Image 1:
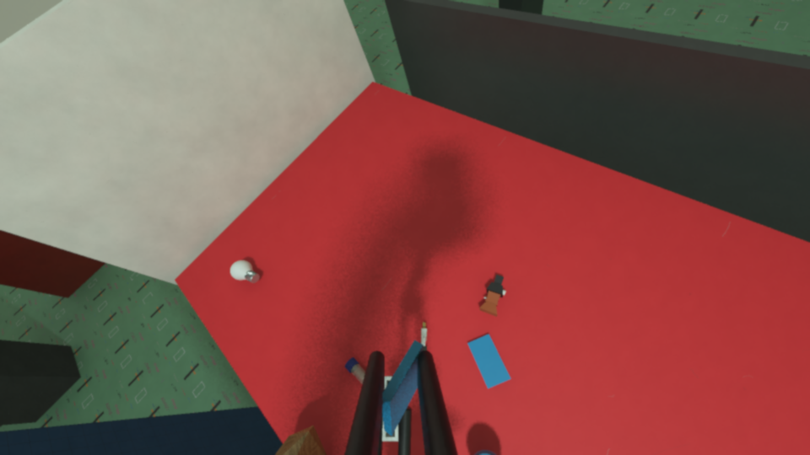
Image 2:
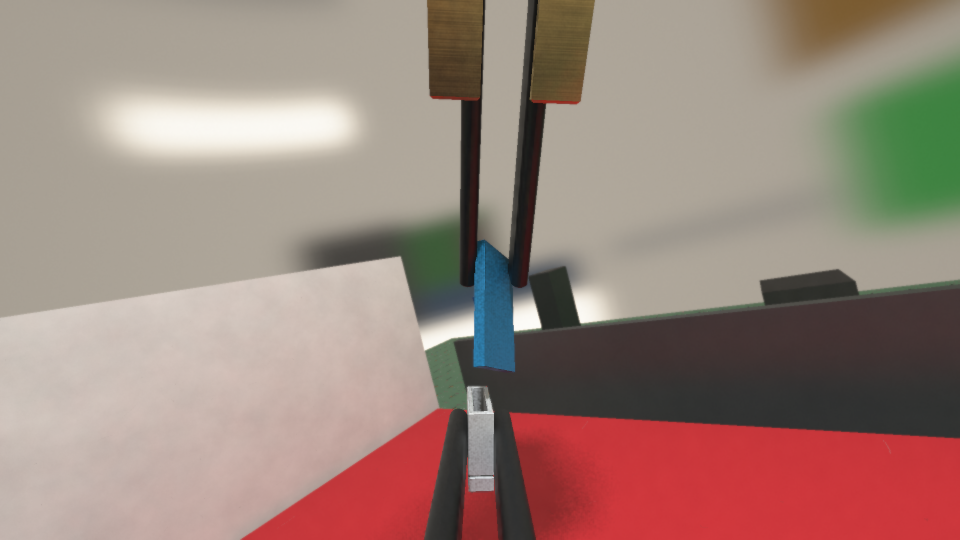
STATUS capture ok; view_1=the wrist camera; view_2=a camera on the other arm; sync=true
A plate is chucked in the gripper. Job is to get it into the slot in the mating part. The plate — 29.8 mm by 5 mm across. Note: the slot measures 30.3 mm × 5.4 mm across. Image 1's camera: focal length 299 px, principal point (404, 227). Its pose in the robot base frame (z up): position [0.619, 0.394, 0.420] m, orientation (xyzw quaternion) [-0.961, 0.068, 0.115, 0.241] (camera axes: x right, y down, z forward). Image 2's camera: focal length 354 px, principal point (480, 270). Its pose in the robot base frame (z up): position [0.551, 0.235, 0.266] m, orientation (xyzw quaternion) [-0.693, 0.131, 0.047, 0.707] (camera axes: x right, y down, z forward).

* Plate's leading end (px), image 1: (402, 407)
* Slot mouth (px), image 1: (390, 407)
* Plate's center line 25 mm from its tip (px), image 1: (402, 392)
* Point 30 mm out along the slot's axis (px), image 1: (387, 409)
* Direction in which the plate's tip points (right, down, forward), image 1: [-0.02, 0.74, 0.68]
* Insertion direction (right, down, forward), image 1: [0.00, 0.48, 0.88]
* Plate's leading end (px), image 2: (495, 369)
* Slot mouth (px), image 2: (478, 398)
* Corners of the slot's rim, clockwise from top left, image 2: (471, 387), (483, 387), (487, 410), (473, 411)
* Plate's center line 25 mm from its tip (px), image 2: (495, 312)
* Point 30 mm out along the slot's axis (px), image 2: (478, 327)
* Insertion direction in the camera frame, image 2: [0.00, 1.00, -0.03]
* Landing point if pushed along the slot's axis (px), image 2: (495, 397)
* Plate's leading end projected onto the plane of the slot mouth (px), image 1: (402, 406)

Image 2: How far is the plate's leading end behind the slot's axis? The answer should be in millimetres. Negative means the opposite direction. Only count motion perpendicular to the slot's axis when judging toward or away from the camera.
0.7

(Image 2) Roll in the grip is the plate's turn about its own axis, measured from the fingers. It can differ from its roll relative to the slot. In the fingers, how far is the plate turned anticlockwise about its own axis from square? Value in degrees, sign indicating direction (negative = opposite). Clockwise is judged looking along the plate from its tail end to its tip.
-31.5

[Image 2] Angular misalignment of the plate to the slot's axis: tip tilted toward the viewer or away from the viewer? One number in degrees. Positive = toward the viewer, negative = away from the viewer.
18.8

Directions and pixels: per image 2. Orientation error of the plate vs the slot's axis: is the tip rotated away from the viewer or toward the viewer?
Toward

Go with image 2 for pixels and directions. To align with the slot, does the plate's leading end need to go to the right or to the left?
Left

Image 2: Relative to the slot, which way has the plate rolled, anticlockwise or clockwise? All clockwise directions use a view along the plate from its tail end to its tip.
Clockwise

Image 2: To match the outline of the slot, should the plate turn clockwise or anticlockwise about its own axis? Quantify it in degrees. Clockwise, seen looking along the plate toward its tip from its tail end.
Anticlockwise, 31.6 deg

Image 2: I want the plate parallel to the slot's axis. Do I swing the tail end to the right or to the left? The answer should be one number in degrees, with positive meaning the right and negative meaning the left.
-0.1

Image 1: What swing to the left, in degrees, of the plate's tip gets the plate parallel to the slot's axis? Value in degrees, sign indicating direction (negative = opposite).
-1.2
